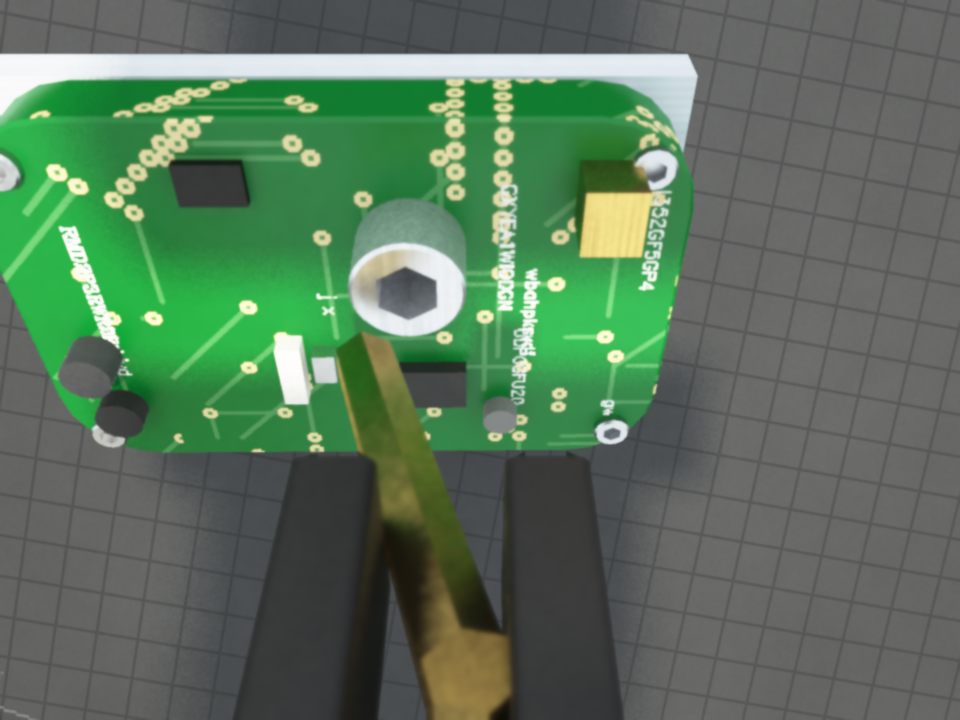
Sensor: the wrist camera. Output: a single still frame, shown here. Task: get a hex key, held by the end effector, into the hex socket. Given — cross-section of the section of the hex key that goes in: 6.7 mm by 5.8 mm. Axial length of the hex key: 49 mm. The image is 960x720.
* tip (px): (363, 356)
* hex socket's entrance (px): (407, 294)
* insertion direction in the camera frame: [-0.01, -0.68, 0.73]
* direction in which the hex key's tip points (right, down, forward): [-0.27, -0.48, 0.84]
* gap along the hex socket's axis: 5.2 mm
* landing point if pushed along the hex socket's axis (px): (367, 324)
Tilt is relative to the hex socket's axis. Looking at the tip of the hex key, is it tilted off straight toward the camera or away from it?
Away
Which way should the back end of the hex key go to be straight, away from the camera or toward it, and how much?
Away from the camera, 15 degrees.
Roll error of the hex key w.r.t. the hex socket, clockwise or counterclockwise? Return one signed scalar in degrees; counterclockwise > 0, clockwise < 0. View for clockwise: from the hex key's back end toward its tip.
0
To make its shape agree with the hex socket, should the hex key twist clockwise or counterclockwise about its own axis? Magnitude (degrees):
0°
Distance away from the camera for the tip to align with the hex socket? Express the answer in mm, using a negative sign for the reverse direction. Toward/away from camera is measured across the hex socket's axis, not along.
-5.0
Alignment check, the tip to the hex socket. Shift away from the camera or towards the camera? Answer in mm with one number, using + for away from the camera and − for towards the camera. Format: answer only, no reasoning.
-5.0
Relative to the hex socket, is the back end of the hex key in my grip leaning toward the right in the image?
Yes
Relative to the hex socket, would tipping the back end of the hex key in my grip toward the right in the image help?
No
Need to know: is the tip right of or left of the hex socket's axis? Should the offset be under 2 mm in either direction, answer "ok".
left
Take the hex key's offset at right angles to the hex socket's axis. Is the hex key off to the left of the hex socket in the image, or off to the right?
It's off to the left.
